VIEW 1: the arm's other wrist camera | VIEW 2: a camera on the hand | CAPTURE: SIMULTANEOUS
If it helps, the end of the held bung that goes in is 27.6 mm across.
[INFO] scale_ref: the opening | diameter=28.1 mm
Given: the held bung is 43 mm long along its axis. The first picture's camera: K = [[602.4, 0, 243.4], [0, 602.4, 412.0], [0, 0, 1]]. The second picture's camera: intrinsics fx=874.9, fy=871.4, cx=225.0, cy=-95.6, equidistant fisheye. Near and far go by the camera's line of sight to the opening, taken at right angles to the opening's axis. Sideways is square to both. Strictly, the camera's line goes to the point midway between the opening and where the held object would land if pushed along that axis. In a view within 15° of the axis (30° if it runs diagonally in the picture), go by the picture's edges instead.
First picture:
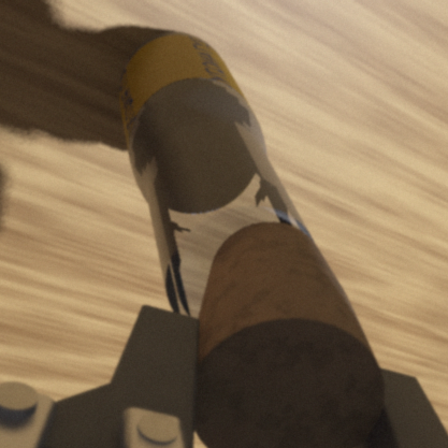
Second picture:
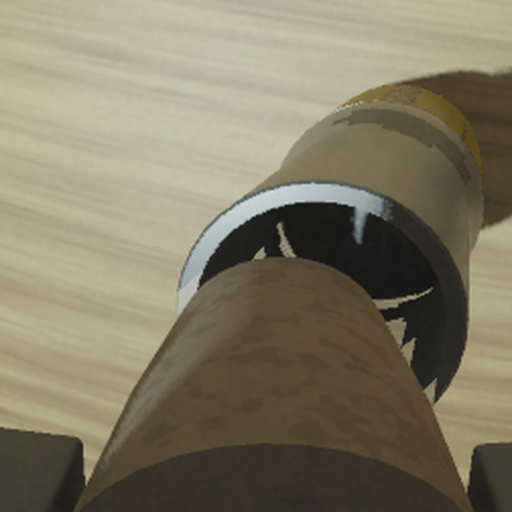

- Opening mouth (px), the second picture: (317, 322)
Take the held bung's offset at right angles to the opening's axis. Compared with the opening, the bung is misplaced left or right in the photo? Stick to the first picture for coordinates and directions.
Right
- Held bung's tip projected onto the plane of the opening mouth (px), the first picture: (264, 270)
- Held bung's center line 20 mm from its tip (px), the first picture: (274, 327)
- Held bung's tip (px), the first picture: (267, 277)
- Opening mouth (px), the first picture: (244, 281)
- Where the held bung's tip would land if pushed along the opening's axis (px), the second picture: (285, 346)
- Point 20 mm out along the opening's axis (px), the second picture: (278, 394)
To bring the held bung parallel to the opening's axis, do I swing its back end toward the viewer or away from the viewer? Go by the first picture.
Away
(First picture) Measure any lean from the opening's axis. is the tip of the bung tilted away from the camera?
yes
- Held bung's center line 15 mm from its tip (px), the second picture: (278, 422)
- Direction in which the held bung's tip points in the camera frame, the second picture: [0.07, 0.06, 1.00]
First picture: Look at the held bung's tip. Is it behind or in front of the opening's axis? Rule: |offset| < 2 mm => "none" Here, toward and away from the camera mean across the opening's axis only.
none
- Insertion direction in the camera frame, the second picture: [0.27, 0.13, 0.95]
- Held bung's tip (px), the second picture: (280, 354)
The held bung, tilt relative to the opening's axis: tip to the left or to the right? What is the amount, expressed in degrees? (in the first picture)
6.6° right
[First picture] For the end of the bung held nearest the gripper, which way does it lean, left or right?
left
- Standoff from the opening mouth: 0.003 m
